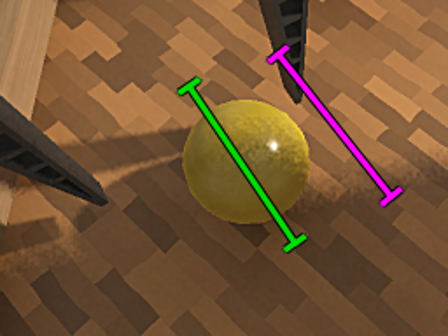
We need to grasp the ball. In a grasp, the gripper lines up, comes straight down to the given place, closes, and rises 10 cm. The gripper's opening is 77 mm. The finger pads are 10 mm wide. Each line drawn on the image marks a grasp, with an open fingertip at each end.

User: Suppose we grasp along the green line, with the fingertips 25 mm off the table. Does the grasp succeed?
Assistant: Yes.
